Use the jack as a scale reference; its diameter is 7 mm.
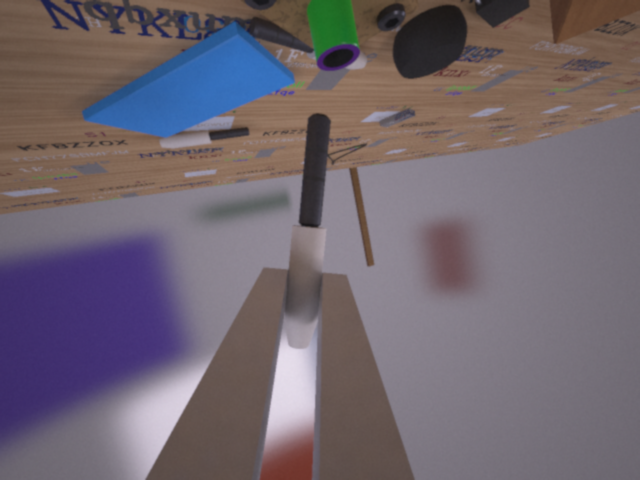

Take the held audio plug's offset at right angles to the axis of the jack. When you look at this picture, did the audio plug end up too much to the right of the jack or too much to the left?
left
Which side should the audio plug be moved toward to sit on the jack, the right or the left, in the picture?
right
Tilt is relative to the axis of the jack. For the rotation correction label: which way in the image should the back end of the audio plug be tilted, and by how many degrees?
Right, 17°
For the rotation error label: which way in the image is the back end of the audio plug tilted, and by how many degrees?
Left, 17°
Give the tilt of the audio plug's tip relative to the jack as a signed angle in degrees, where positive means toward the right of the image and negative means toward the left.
+17°
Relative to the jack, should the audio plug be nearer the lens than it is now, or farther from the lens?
Nearer
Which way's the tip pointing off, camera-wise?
Away from the camera.
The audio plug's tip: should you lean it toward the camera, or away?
toward
